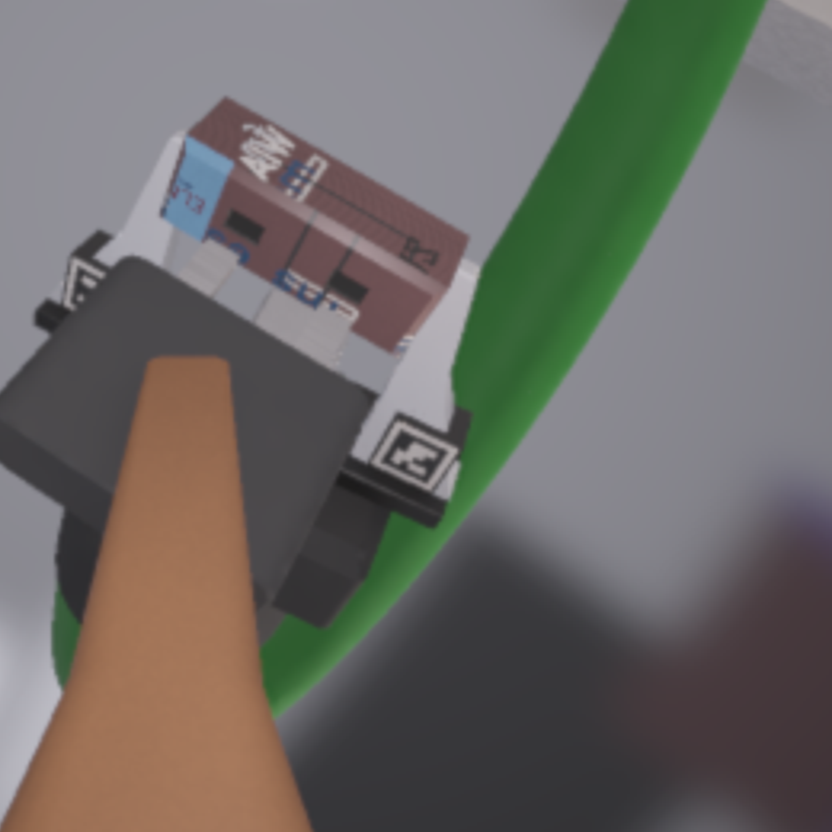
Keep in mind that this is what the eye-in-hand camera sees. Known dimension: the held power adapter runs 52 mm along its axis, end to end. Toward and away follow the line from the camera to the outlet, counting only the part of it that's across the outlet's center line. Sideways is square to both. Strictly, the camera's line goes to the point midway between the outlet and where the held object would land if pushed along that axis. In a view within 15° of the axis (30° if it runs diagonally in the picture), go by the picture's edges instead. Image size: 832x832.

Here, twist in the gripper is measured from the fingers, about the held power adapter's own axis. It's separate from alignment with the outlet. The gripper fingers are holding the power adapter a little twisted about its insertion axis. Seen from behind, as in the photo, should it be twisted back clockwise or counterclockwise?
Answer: Counterclockwise
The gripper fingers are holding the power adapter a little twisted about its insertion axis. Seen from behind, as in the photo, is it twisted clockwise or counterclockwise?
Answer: Clockwise
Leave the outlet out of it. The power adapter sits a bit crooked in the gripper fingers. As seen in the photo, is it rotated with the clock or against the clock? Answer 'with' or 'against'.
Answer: with
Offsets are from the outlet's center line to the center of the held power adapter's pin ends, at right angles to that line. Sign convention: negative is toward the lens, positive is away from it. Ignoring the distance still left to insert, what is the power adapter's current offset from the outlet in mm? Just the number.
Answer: -3.6
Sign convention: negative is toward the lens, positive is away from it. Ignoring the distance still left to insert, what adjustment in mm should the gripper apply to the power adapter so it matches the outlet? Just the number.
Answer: 3.6
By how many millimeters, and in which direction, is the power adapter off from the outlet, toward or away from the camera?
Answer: 3.6 mm toward the camera
